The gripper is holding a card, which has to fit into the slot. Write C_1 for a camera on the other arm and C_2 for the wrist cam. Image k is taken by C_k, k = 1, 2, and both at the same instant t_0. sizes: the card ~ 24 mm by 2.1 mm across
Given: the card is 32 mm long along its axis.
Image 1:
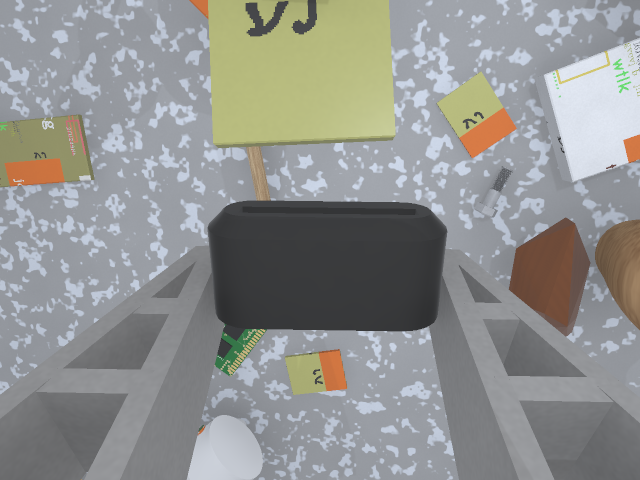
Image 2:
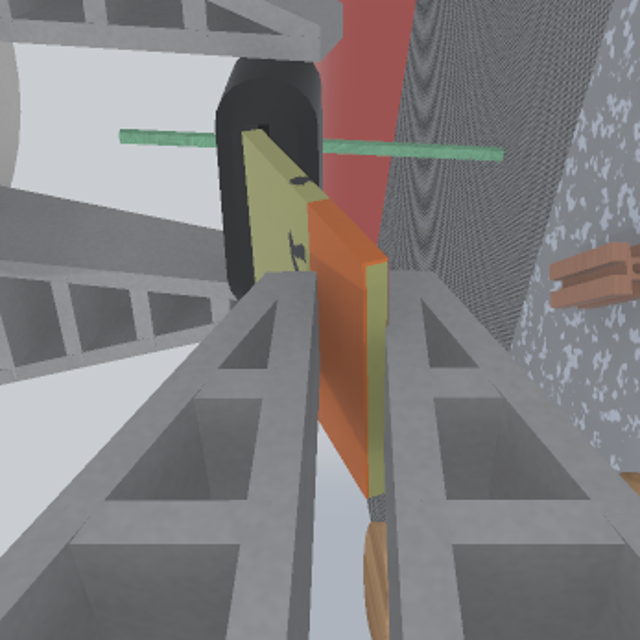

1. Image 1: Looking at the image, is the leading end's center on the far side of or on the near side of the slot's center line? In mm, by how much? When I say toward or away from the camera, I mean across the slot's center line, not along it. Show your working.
Image 1: leading end at (304, 142), slot at (328, 210)
Image 2: leading end at (259, 231), slot at (261, 217)
Let g be the gap along the axis, d the offset away from image 1's camera, and s the offset to the right in image 1
s ≈ -3.2 mm
In image 1 it looks 9.0 mm out along the axis: 0.95 g + 0.3 d + 0.01 s = 9.0
In image 2 it looks 0.1 mm across the axis (right is positive): 0.97 d + 0.25 s = 0.1
Solving: g = 9.2 mm, d = 0.9 mm
So: 0.9 mm to the far side

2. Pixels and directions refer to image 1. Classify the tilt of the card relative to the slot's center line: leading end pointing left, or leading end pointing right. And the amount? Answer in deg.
3° right

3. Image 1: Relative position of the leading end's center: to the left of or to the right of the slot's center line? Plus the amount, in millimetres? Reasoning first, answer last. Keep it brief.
Leading end at (304, 142), slot at (328, 210)
Gap along the axis ≈ 9.2 mm
Pushed straight in, it lands at (305, 208)
Its miss has a component of 23.1 px left
Scale that way ≈ 7.12 px/mm
Offset = 23.1 / 7.12 = 3.2 mm
So: 3.2 mm left

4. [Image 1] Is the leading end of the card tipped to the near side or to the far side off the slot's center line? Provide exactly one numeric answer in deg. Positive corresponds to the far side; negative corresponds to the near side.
-23

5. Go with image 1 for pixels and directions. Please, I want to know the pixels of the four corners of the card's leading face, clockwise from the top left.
(213, 144), (395, 136), (393, 140), (217, 148)

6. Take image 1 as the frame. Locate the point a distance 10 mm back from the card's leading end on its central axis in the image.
(301, 69)

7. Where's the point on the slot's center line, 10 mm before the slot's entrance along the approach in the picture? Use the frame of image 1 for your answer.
(329, 137)

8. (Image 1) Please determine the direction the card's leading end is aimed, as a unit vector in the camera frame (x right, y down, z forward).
[0.05, 1.00, -0.04]

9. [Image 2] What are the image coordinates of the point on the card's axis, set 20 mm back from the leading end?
(323, 317)

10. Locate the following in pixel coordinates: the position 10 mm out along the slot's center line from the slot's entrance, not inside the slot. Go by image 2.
(253, 259)

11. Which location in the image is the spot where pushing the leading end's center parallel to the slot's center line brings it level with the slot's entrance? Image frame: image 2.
(266, 194)
